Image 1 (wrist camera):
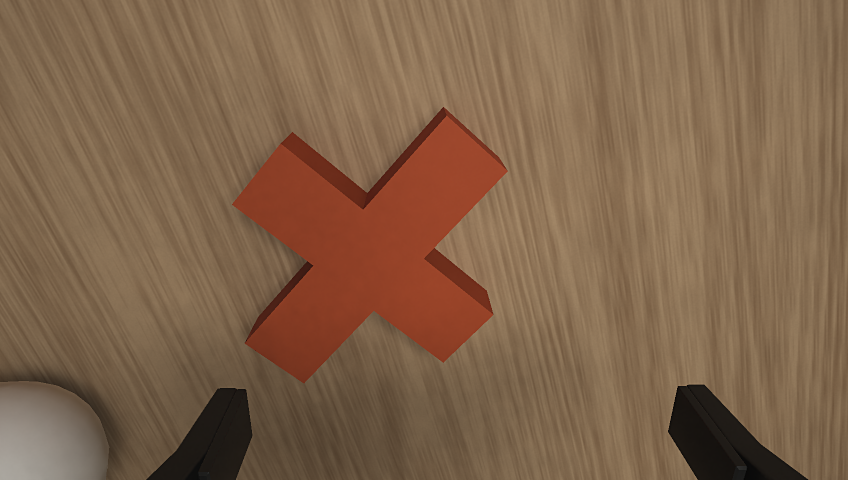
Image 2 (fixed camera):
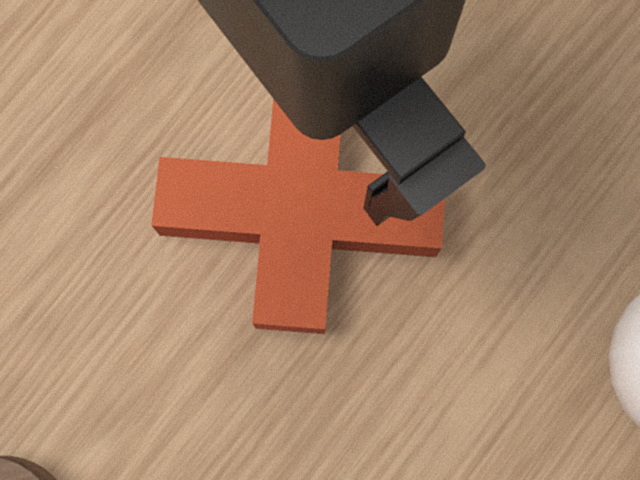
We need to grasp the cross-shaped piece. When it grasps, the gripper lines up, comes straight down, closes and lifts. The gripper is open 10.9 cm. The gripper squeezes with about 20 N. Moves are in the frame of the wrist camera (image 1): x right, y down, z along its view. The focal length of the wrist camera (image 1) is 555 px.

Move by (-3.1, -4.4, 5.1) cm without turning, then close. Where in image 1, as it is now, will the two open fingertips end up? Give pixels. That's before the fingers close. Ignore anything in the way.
(207, 238) and (519, 238)

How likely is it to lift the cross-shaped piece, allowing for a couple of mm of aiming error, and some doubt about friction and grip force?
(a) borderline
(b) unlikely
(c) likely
c
